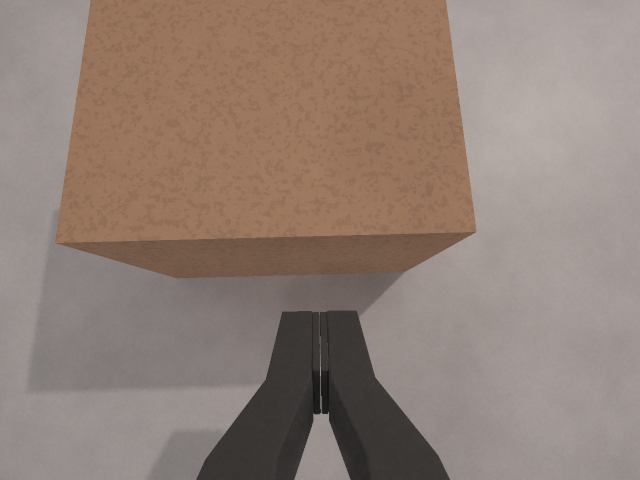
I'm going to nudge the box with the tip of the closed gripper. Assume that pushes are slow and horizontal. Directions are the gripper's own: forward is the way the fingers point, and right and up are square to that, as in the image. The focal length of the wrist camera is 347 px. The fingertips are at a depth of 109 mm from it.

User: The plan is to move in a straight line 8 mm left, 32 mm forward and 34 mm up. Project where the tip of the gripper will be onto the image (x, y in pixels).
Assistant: (293, 194)

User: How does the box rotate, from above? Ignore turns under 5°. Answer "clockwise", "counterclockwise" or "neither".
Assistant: neither
